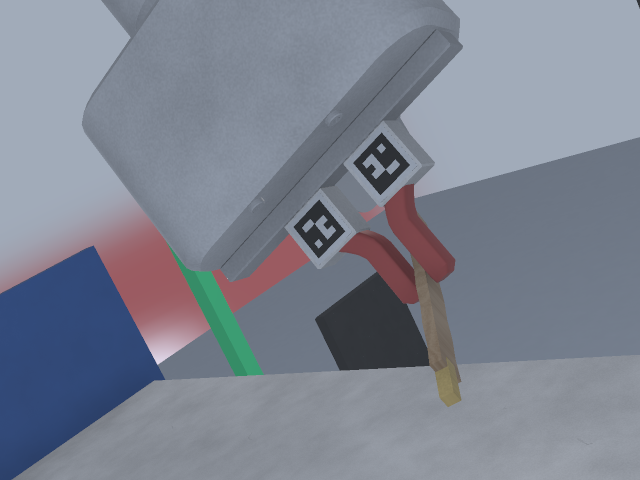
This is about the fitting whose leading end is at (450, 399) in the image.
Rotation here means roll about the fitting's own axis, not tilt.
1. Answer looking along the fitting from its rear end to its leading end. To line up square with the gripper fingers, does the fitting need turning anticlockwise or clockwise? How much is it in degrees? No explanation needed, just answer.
clockwise, 16 deg
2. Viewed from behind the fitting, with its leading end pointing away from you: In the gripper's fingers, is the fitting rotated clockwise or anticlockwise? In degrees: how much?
anticlockwise, 16 deg
